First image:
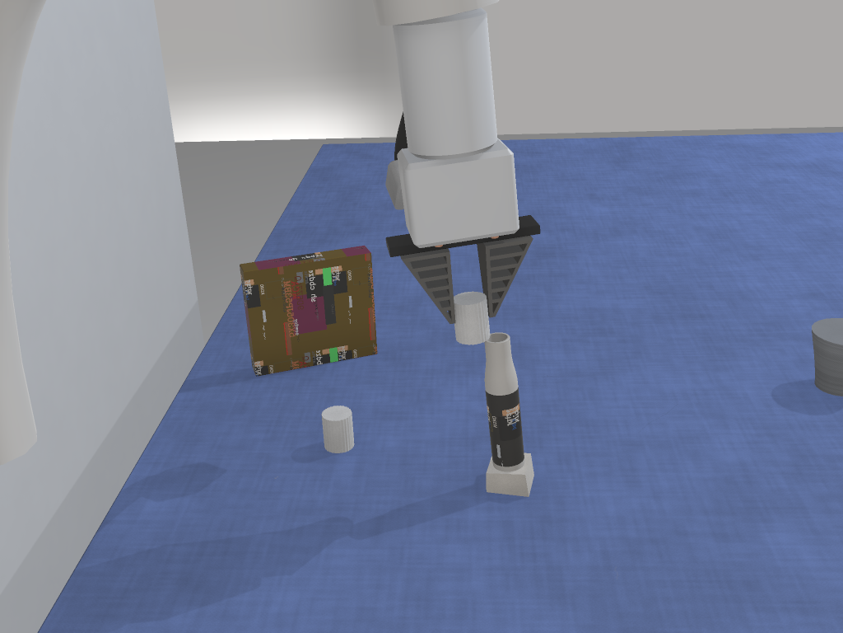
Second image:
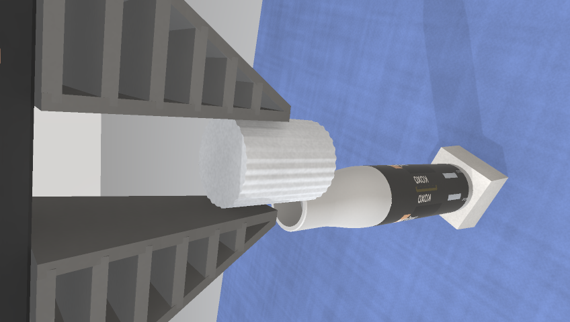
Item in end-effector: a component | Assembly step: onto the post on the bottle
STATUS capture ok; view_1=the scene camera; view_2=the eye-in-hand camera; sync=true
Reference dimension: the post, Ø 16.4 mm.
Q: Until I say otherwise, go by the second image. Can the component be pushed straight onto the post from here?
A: No. Shift the component 12.1 mm down in the image and 9.8 mm away from the camera. Then guide it straight on.
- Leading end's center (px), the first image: (473, 337)
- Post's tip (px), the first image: (496, 337)
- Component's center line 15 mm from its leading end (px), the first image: (470, 316)
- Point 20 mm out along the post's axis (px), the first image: (494, 308)
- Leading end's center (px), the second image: (307, 160)
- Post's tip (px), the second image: (287, 203)
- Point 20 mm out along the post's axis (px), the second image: (228, 209)
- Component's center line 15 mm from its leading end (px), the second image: (263, 160)
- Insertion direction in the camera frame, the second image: [0.77, -0.01, 0.64]
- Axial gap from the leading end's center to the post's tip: 0.2 mm
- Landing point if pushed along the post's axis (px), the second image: (307, 160)
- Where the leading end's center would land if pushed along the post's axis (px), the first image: (473, 337)
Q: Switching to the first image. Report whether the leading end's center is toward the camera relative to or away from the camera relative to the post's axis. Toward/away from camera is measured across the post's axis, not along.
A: Away
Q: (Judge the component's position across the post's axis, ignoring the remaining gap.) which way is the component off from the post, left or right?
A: left
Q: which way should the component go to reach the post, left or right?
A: right
